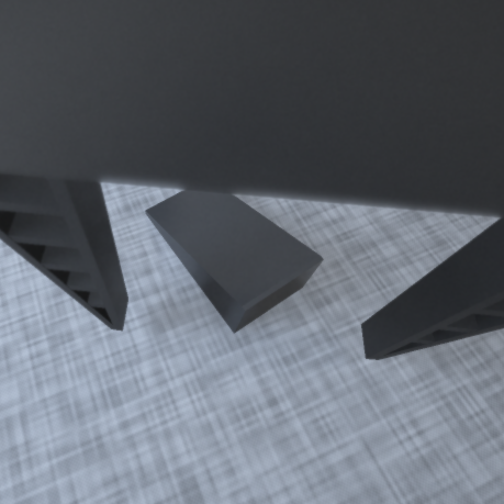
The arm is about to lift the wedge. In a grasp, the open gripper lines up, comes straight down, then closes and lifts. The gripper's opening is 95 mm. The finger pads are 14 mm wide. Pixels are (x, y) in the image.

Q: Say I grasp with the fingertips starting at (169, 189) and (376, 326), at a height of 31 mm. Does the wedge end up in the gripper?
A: No.
